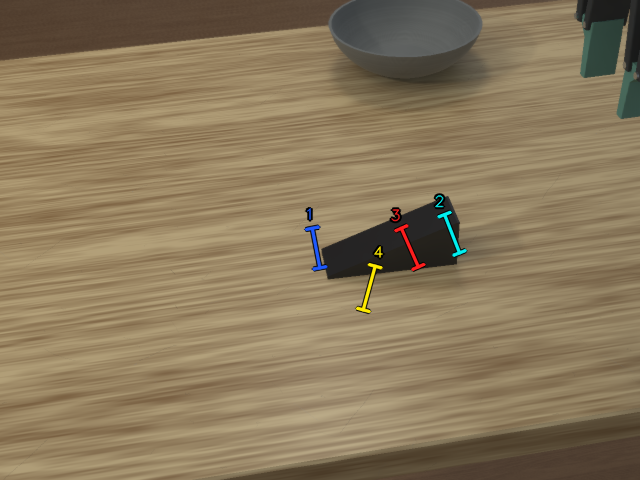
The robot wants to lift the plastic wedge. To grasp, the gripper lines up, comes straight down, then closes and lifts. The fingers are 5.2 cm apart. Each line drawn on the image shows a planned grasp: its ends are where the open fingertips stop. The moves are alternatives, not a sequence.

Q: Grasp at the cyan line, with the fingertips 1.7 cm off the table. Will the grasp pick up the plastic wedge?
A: Yes

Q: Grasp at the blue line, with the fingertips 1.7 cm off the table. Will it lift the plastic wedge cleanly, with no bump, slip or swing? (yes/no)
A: no

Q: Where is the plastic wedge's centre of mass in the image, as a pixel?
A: [406, 241]

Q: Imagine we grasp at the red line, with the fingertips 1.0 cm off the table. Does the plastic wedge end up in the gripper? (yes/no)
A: yes
